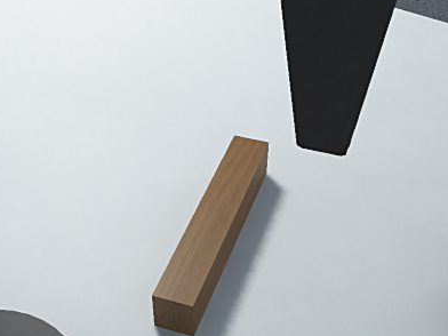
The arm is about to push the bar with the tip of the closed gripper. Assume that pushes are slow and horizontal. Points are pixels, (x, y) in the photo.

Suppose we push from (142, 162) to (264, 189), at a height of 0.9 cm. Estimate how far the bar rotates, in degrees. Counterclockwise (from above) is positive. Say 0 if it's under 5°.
-27
